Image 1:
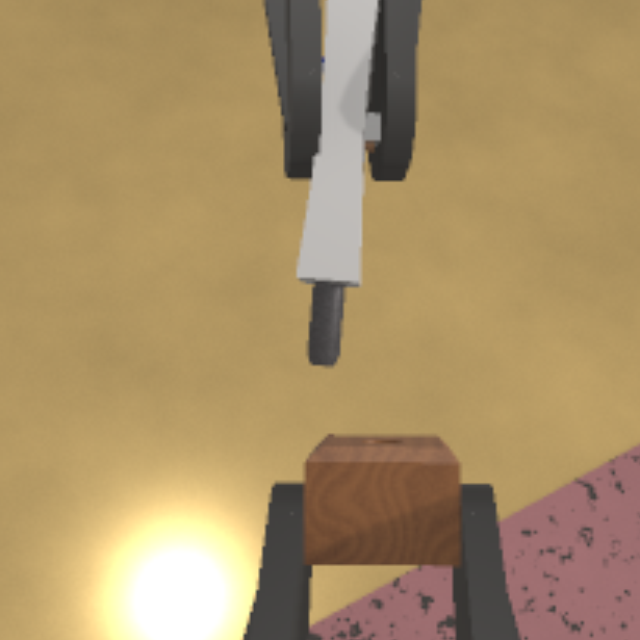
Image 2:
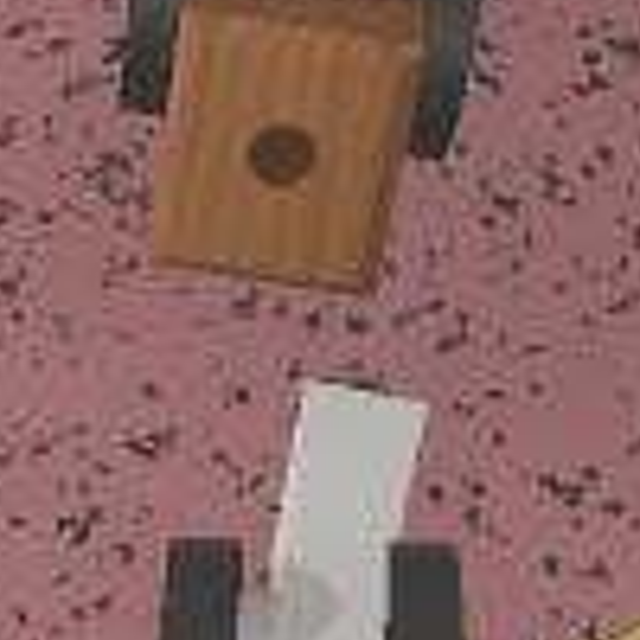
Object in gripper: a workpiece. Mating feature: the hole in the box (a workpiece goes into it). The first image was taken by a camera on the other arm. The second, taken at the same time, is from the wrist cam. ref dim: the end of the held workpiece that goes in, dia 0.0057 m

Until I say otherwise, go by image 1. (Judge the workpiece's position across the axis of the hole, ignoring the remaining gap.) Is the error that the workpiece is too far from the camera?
Yes
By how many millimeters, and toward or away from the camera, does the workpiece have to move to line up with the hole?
17.9 mm toward the camera.
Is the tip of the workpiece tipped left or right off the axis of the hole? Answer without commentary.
Left
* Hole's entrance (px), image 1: (382, 441)
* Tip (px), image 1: (322, 365)
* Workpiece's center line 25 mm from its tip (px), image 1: (335, 222)
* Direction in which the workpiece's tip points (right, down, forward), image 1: [-0.09, 1.00, 0.01]
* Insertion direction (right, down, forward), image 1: [0.00, 1.00, 0.00]
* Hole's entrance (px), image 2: (282, 155)
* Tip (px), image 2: (361, 398)
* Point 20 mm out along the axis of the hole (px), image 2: (277, 244)
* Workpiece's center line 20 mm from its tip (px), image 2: (344, 508)
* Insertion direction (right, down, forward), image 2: [0.03, -0.42, 0.91]
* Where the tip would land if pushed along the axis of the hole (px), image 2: (360, 341)
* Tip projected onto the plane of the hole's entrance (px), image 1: (322, 432)
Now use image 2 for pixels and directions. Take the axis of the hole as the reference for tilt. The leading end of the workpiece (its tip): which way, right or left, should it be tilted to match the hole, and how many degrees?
Left, 5°
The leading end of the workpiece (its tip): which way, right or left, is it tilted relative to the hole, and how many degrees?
Right, 5°
